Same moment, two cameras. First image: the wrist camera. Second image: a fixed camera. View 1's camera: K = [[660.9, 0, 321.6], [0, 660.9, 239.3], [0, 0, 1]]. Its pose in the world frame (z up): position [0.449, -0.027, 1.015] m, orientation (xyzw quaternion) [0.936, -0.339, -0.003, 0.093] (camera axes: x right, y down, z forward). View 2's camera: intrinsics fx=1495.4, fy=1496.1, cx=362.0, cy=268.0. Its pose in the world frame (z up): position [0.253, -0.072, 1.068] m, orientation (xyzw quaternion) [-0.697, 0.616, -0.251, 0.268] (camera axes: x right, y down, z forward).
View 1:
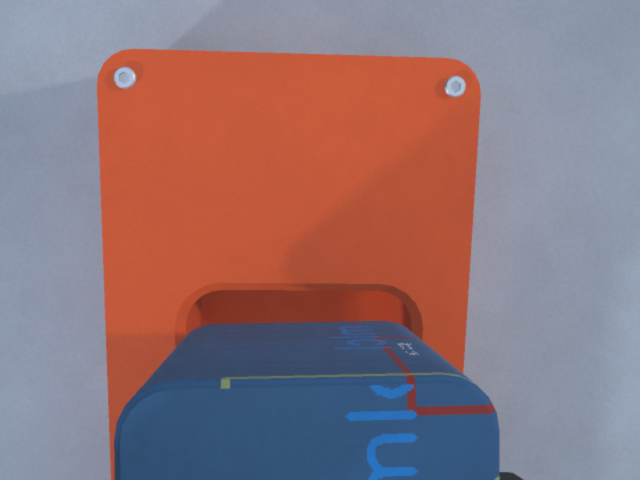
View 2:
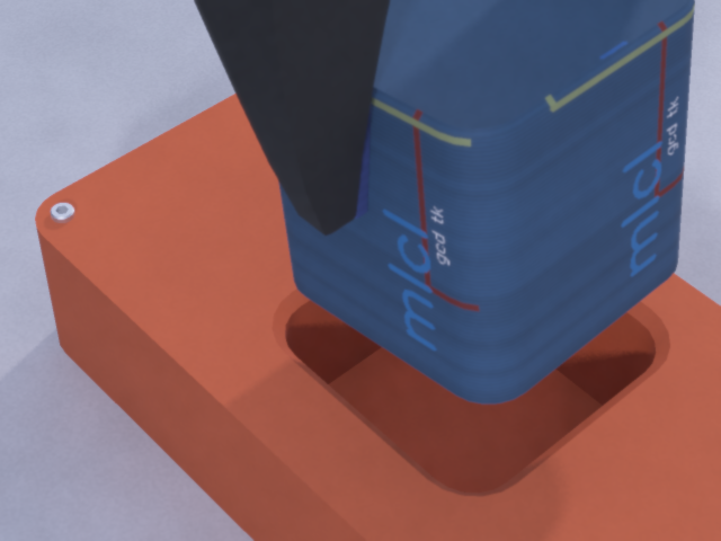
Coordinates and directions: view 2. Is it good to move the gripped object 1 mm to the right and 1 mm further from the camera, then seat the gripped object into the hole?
Not yet. That move goes the wrong way. Tilt the gripped object's back end 7 deg to the right and 6 deg nearer to the camera, pivoting on its leading end. Move the gripped object 1 mm to the left and 1 mm further from the camera. Then slide it straight in.
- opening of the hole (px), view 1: (299, 401)
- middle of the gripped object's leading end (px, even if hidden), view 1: (300, 442)
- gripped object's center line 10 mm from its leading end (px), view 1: (301, 461)
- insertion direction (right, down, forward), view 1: [-0.06, -0.18, 0.98]
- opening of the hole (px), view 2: (470, 330)
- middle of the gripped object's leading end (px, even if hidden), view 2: (484, 271)
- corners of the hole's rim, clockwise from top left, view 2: (265, 321), (469, 187), (677, 340), (472, 503)
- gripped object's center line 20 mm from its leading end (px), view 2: (479, 167)
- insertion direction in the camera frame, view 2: [-0.02, 0.68, 0.73]
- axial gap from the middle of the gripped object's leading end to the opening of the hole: 15 mm
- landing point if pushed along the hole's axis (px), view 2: (476, 335)
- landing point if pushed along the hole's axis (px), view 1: (298, 407)
